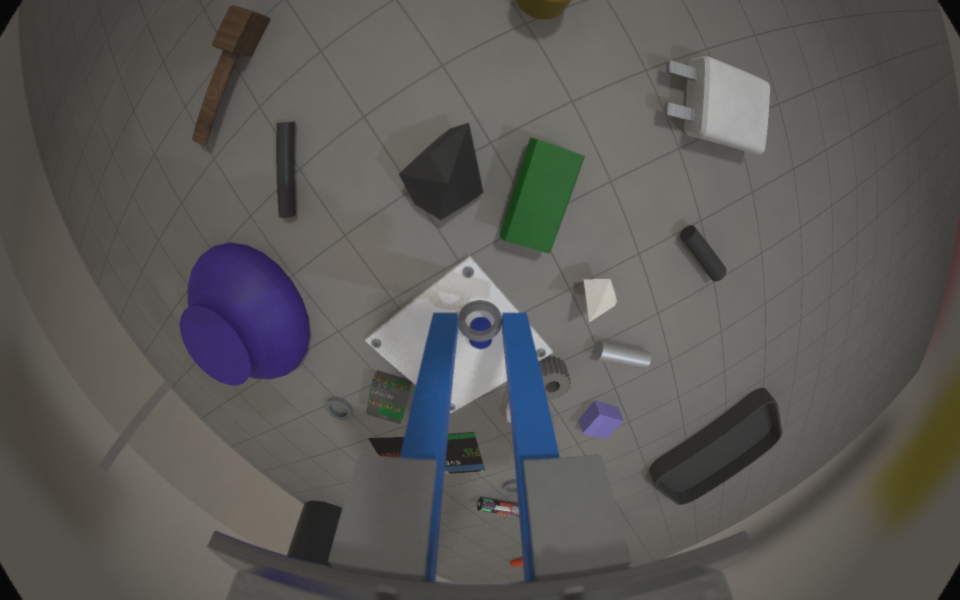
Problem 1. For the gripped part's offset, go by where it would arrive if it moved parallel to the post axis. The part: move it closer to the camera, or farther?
Farther
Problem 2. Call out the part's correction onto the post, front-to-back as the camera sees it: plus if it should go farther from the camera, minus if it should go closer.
+16.0 mm
